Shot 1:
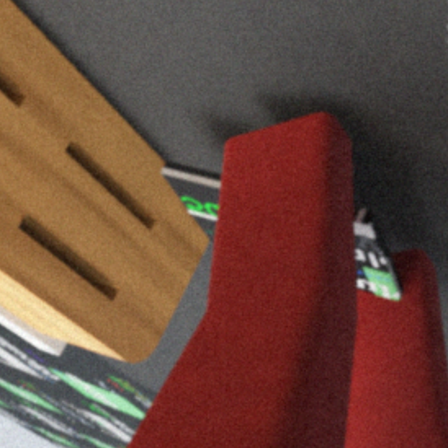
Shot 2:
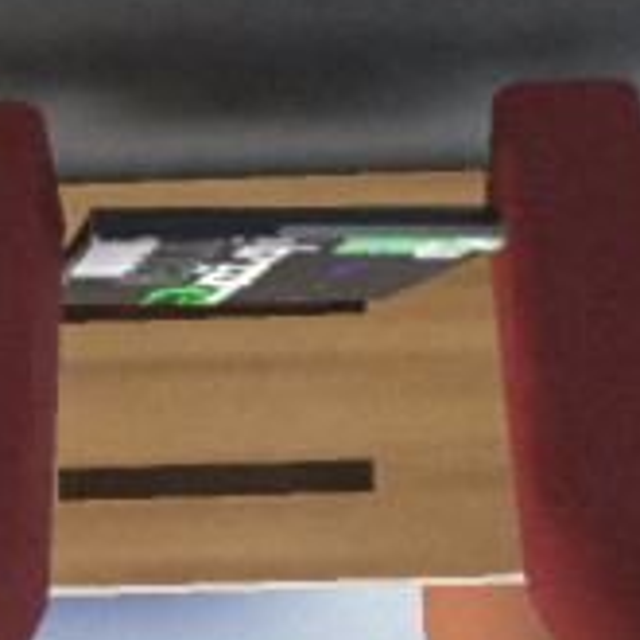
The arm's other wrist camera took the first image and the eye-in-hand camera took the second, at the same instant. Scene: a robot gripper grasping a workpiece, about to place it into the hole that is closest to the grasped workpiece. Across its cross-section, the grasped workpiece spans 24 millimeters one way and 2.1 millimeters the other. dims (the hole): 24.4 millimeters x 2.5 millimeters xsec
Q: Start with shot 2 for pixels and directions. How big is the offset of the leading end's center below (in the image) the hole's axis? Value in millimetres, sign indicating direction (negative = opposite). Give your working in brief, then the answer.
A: Leading end at (216, 288), hole at (210, 302)
Gap along the axis ≈ 16.1 mm
Pushed straight in, it lands at (225, 308)
Its miss has a component of 5.5 px toward the bottom of the picture
Scale that way ≈ 12.96 px/mm
Offset = 5.5 / 12.96 = 0.4 mm
Final answer: 0.4
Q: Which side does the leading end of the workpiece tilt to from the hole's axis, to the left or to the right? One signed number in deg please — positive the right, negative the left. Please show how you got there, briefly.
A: Leading end at (216, 288)
30 mm back along its center line: (297, 229)
If it were straight, that would be at (195, 237)
The difference has a component of 101.5 px to the right
At about 17.4 px/mm, that's 101.5 / 17.4 = 5.8 mm
Its back end leans asin(5.8 / 30) = 11° that way, so its leading end points to the left
Final answer: -11
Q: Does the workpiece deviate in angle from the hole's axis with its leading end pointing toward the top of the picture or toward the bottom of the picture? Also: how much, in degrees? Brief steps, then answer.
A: Leading end at (216, 288)
30 mm back along its center line: (297, 229)
If it were straight, that would be at (195, 237)
The difference has a component of 9.2 px toward the top of the picture
At about 17.56 px/mm, that's 9.2 / 17.56 = 0.5 mm
Its back end leans asin(0.5 / 30) = 1° that way, so its leading end points toward the bottom of the picture
Final answer: Down, 1°
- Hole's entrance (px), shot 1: (113, 187)
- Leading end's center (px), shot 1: (191, 207)
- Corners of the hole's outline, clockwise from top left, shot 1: (72, 137), (157, 218), (150, 231), (64, 151)
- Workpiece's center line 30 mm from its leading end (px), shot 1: (375, 256)
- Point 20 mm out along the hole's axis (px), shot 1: (209, 204)
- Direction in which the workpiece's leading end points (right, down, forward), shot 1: [-0.89, -0.18, 0.41]
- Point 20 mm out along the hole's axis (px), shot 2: (197, 276)
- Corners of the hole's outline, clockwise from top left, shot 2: (55, 291), (365, 281), (366, 313), (56, 323)
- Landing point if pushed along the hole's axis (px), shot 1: (116, 193)
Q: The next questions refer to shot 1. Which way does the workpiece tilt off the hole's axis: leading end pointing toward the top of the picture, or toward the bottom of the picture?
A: Up
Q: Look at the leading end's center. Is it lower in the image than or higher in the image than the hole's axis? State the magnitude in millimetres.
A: Lower, 0.9 mm
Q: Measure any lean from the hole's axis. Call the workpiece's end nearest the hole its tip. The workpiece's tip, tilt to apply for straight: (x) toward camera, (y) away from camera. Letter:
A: y
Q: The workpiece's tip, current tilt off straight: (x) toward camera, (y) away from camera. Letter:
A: x
